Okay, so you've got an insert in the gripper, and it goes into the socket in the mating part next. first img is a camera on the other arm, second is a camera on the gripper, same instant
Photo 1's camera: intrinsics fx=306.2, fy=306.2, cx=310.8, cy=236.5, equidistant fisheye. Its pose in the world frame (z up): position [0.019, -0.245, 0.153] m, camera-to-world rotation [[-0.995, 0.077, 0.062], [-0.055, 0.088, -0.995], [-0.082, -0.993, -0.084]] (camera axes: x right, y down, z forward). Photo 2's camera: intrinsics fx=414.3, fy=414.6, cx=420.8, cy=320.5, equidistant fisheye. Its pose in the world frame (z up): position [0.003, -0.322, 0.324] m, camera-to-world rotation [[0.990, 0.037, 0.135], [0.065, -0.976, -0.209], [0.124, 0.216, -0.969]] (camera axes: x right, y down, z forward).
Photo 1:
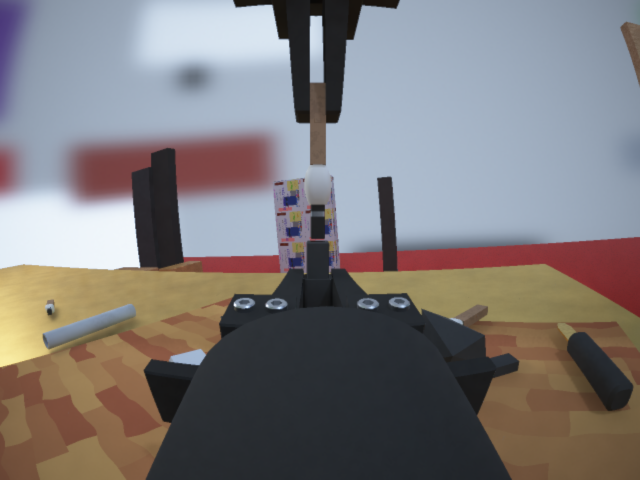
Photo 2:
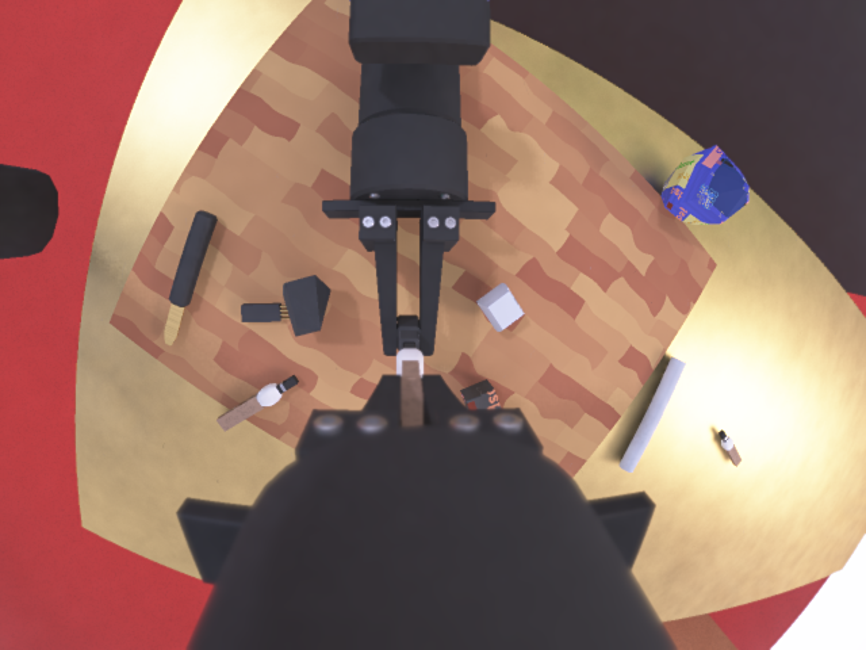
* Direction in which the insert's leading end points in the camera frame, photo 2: [-0.04, -0.23, 0.97]
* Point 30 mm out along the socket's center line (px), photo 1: [317, 170]
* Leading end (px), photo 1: [317, 238]
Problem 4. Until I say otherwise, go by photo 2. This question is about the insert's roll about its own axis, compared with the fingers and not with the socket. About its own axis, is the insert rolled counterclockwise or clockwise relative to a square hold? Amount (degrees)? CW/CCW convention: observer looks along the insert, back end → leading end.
0°
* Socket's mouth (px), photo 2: [409, 348]
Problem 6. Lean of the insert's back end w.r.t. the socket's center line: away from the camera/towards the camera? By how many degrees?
0°
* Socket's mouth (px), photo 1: [317, 241]
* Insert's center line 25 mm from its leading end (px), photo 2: [409, 367]
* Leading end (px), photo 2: [409, 349]
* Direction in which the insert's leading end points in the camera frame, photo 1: [0.00, 1.00, 0.07]
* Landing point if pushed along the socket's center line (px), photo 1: [317, 241]
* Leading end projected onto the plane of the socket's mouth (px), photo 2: [409, 348]
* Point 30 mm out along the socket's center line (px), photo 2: [410, 370]
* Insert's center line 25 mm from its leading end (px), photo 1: [317, 179]
